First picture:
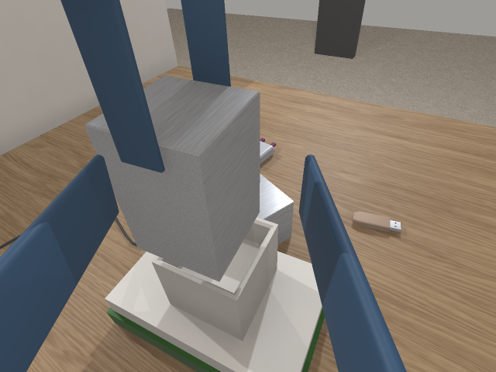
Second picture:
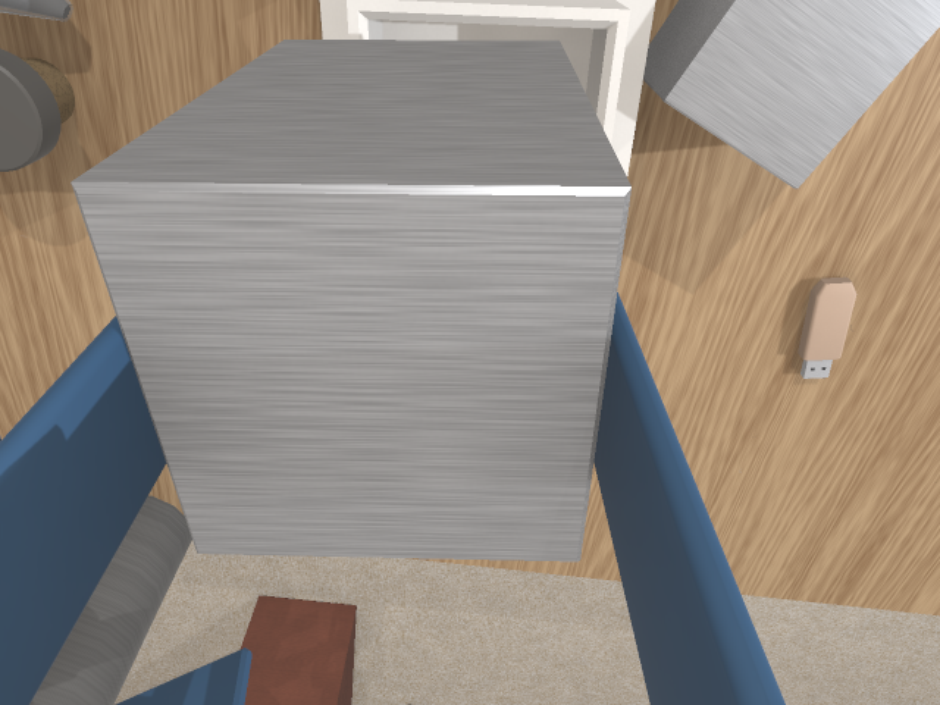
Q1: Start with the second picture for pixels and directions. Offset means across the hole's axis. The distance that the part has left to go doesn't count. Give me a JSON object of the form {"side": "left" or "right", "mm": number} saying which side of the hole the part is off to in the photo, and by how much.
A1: {"side": "left", "mm": 12.6}

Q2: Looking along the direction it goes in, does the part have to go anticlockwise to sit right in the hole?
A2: No

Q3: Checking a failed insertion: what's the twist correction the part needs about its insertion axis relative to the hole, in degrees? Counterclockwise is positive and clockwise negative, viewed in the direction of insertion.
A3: -2°

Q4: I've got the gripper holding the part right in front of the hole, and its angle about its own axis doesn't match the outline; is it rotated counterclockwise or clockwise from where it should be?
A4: It's rotated 2° counterclockwise from where it should be.
